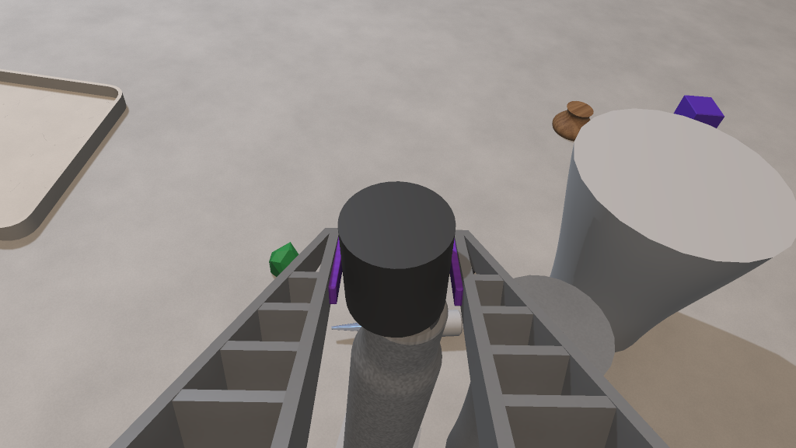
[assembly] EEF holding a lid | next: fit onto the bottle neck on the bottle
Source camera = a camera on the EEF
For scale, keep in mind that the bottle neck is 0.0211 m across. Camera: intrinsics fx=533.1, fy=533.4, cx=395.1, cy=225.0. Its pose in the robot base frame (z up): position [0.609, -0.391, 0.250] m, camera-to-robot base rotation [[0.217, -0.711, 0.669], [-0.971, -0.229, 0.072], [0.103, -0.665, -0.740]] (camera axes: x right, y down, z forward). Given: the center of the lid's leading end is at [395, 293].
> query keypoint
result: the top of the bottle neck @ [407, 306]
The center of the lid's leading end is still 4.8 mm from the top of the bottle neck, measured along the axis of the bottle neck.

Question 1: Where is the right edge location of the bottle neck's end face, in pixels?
[446, 314]

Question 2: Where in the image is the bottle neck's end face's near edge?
[400, 341]

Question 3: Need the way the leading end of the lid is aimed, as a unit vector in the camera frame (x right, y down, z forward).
[-0.01, 0.67, 0.74]

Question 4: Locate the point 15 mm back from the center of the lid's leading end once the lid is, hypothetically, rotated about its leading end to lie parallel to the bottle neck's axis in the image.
[402, 255]

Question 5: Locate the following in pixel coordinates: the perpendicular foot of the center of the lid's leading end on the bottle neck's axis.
[409, 295]

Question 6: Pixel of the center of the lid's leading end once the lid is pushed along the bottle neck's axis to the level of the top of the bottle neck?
[393, 304]

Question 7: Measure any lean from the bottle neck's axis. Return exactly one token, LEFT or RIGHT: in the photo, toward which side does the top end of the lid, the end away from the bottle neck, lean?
LEFT

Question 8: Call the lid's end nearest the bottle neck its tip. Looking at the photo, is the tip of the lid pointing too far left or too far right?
It's pointing too far right.

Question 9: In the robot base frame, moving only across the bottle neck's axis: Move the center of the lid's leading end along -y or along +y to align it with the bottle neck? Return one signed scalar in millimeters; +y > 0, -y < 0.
-3.3

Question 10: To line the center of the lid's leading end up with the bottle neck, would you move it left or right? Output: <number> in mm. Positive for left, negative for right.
-3.4

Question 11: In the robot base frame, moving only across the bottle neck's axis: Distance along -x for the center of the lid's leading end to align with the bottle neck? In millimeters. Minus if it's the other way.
-0.5

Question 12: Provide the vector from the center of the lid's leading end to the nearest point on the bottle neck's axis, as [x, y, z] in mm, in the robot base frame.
[0.5, -3.3, 0.0]

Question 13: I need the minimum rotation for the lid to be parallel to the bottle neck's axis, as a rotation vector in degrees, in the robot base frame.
[5, 1, 0]
